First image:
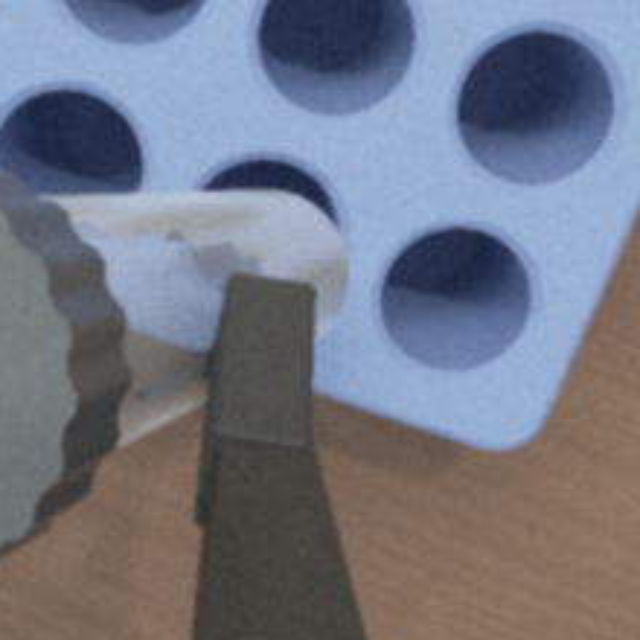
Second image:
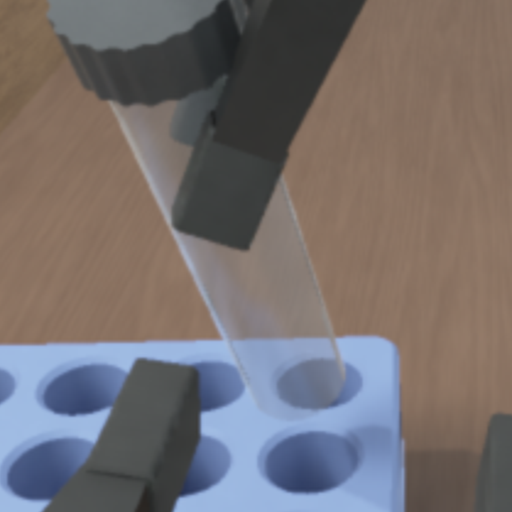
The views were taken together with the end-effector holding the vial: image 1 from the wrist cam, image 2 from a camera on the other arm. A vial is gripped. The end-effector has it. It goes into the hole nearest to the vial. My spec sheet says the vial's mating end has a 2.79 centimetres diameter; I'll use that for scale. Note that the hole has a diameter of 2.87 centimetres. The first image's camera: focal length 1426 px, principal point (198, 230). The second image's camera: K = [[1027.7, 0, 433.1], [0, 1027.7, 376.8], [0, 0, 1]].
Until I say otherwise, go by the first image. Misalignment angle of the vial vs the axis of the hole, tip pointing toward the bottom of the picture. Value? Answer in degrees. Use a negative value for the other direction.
+12
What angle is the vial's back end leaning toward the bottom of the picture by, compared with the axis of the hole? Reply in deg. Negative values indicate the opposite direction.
-12
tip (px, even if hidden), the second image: (298, 380)
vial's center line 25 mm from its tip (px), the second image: (277, 329)
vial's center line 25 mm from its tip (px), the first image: (227, 284)
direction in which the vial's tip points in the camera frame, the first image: [0.29, -0.03, 0.96]
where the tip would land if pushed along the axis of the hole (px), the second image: (307, 457)
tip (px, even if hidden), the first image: (267, 273)
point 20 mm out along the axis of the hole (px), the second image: (305, 405)
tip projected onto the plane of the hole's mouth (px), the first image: (263, 230)
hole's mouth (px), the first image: (263, 236)
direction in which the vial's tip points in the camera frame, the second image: [0.11, 0.55, 0.83]
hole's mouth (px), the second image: (311, 456)
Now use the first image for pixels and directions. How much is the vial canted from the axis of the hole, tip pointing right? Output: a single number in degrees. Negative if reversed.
+15
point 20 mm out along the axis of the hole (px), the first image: (265, 265)
